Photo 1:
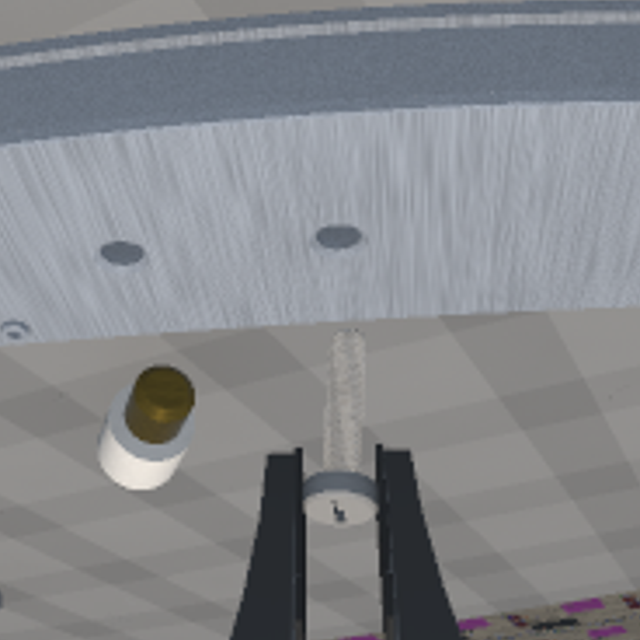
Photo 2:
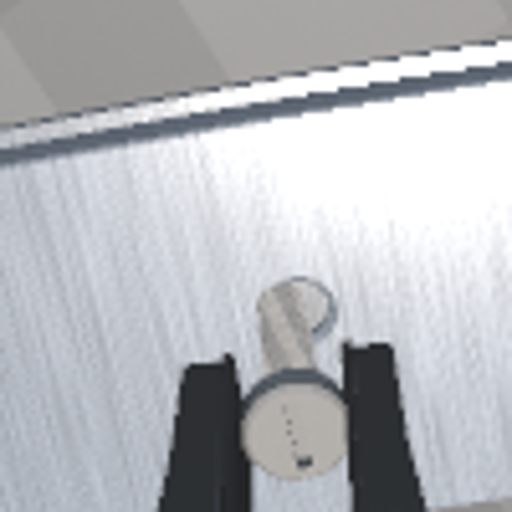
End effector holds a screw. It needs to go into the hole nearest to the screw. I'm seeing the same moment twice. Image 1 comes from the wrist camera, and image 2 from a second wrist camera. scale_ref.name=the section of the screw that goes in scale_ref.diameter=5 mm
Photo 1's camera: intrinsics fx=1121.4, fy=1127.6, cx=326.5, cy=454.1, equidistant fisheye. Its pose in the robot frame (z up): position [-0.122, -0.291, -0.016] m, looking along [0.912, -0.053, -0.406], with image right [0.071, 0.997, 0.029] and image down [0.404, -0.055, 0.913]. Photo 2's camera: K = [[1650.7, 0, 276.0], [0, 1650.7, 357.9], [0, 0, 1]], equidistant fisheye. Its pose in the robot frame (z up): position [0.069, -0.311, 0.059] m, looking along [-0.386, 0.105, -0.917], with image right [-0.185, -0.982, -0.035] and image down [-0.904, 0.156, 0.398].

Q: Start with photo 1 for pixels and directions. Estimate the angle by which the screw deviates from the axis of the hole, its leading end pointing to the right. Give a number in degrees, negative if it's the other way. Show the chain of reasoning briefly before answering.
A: Leading end at (348, 338)
20 mm back along its center line: (341, 469)
If it were straight, that would be at (353, 474)
The difference has a component of 12.1 px to the left
At about 7.79 px/mm, that's 12.1 / 7.79 = 1.6 mm
Its tail end leans asin(1.6 / 20) = 5° that way, so its leading end points to the right
So: 5
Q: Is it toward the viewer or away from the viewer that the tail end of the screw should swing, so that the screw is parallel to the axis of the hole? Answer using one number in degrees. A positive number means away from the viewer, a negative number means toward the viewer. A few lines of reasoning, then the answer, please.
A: If it were straight, the screw would be seen about 60° from end-on
It's seen about 56° from end-on
Its tail end leans 60 - 56 = 4° toward the viewer, so its leading end points away from the viewer
So: 4
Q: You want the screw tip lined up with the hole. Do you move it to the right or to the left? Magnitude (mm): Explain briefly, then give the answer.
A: Leading end at (348, 338), hole at (338, 242)
Gap along the axis ≈ 12.1 mm
Pushed straight in, it lands at (344, 264)
Its miss has a component of 5.4 px to the right
Scale that way ≈ 7.16 px/mm
Offset = 5.4 / 7.16 = 0.8 mm
So: 0.8 mm left
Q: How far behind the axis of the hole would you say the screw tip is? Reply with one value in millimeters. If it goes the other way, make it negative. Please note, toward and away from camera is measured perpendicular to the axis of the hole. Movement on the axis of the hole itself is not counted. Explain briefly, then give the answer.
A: Photo 1: leading end at (348, 338), hole at (338, 242)
Photo 2: leading end at (281, 305), hole at (299, 312)
Let g be the gap along the axis, d the offset away from photo 1's camera, and s the offset to the right in photo 1
s ≈ 0.7 mm
In photo 1 it looks 13.2 mm out along the axis: 0.82 g + 0.57 d = 13.2
In photo 2 it looks -0.6 mm out along the axis: 0.37 g - 0.91 d + 0.18 s = -0.6
Solving: g = 12.1 mm, d = 5.7 mm
So: 5.7
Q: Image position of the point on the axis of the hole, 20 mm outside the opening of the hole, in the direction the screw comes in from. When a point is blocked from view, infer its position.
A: (343, 370)
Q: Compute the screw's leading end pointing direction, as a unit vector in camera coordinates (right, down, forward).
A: [0.05, -0.88, 0.47]
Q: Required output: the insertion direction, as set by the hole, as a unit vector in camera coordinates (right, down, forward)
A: [-0.03, -0.91, 0.41]
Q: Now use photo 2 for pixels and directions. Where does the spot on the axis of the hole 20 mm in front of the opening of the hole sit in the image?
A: (295, 390)
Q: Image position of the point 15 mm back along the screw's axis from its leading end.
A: (290, 375)
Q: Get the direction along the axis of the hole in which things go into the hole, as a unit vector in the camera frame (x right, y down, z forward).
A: [0.04, -0.40, 0.92]
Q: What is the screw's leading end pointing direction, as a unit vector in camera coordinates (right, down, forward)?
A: [-0.05, -0.45, 0.89]
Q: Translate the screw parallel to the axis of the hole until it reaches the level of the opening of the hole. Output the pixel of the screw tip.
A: (285, 263)
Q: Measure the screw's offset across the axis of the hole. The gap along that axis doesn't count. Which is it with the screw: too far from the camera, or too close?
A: Too close to the camera, 5.4 mm.
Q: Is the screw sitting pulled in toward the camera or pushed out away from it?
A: Pulled in toward the camera, 5.4 mm.
